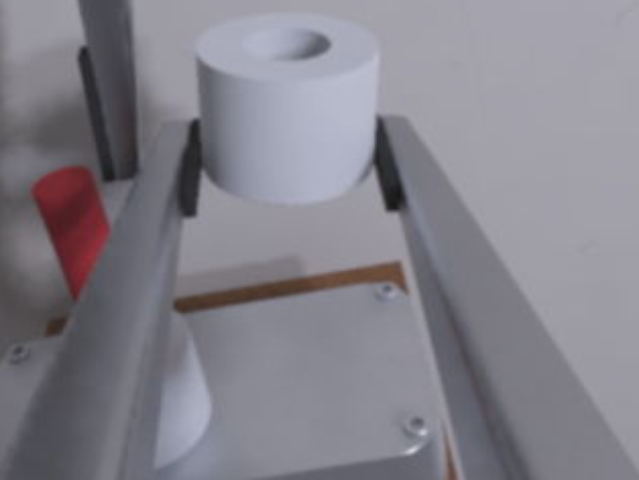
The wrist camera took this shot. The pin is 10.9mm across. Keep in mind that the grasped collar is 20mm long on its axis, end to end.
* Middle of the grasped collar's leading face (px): (287, 160)
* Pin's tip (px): (62, 182)
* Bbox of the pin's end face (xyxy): [31, 165, 92, 199]
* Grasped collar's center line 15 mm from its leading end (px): (287, 75)
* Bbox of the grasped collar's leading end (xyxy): [202, 121, 373, 206]
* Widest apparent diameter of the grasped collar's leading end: 170 px
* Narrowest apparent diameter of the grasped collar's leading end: 84 px
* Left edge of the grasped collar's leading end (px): (203, 172)
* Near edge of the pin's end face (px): (62, 196)
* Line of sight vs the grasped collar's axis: 60.3 degrees
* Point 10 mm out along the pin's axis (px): (44, 133)
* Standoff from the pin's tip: 3.8 mm
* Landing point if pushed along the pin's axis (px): (291, 179)
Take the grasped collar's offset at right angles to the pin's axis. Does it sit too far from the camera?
No.
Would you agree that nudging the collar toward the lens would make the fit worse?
Yes
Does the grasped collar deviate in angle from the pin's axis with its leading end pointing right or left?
Left
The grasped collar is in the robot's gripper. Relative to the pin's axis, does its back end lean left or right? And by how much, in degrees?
9.5 degrees right
